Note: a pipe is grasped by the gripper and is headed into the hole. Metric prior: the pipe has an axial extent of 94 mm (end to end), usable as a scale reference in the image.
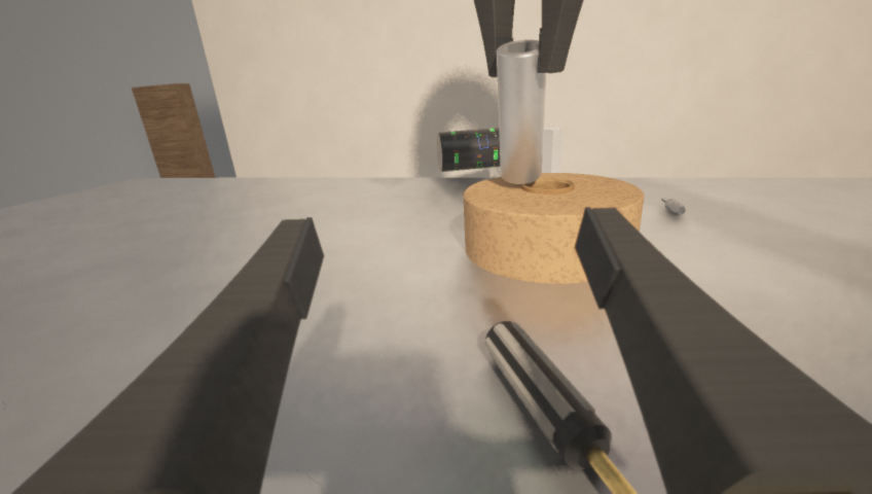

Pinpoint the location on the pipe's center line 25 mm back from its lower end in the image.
x=521, y=144
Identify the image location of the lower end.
x=520, y=172
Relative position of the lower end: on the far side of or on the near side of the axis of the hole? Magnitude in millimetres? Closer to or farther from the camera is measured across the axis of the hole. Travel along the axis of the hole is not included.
Can't tell exactly from this view: probably between 4.0 mm to the near side and 11.0 mm to the far side. A closer look or another angle would help.
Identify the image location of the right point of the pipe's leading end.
x=541, y=172
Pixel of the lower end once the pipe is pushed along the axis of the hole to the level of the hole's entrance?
x=520, y=181
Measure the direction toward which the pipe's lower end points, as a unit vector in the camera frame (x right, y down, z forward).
[0.14, 0.73, 0.67]
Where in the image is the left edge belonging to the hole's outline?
x=526, y=183
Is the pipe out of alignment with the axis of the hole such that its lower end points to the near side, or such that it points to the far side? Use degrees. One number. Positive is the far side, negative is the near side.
21.0
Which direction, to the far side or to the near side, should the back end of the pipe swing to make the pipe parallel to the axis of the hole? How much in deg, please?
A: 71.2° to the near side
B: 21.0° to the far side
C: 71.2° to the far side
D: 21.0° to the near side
B
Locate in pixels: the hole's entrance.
x=547, y=183
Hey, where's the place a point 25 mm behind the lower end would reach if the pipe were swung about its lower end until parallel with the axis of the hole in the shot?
x=521, y=140
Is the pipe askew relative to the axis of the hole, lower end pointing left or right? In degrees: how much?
left, 0.1°
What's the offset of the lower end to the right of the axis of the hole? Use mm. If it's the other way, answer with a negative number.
-21.0
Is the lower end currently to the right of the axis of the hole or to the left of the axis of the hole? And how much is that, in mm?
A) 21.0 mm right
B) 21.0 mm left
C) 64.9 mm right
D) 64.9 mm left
B
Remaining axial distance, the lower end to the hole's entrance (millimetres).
7.2 mm
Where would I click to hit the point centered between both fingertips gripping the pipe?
x=524, y=75
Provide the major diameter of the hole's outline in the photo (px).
44 px
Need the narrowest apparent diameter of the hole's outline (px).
10 px
